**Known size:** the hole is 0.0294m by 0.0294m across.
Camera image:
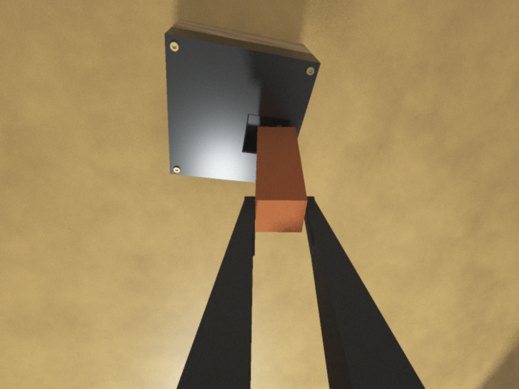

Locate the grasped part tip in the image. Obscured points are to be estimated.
x=275, y=143
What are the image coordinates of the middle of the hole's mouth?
x=265, y=136
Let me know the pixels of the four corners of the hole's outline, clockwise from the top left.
x=249, y=115, x=289, y=121, x=280, y=155, x=243, y=151
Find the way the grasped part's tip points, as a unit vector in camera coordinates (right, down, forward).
[0.01, -0.70, 0.71]
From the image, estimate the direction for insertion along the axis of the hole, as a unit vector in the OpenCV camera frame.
[-0.07, -0.65, 0.76]
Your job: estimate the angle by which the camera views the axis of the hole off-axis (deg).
29 deg
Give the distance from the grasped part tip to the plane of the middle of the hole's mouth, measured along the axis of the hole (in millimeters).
2.3 mm
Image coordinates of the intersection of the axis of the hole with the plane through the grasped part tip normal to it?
x=265, y=138
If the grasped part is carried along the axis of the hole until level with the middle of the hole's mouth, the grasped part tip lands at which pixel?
x=275, y=141
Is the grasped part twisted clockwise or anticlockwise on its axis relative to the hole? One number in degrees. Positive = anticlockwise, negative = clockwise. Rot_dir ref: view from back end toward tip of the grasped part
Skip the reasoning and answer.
11
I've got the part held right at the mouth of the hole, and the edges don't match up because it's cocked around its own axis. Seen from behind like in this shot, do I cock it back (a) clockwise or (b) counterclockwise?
a
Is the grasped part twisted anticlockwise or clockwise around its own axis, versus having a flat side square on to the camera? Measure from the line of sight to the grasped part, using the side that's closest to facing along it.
Clockwise
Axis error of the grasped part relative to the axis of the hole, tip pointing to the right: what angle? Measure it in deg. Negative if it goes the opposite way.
6
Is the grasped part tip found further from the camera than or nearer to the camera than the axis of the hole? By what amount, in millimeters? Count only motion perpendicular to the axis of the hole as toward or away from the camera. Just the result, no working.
Further, 5.8 mm
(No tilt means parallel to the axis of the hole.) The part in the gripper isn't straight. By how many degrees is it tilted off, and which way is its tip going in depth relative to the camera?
3°, tip toward the camera
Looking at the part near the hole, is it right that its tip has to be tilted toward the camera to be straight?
No
